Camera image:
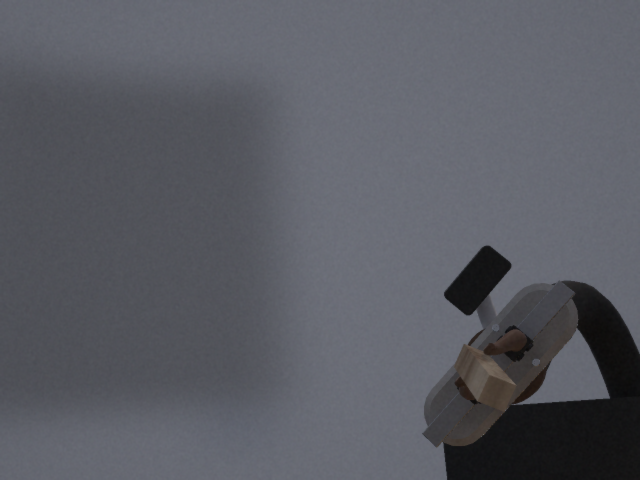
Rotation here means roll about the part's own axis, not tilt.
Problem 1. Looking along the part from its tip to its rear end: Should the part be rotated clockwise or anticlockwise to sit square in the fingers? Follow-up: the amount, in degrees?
clockwise, 17°
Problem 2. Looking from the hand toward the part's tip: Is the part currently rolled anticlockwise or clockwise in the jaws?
clockwise
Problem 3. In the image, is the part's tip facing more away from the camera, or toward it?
toward
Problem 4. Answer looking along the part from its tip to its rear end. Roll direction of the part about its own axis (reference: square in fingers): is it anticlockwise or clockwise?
anticlockwise
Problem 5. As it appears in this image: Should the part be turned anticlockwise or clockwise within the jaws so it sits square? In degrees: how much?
clockwise, 17°
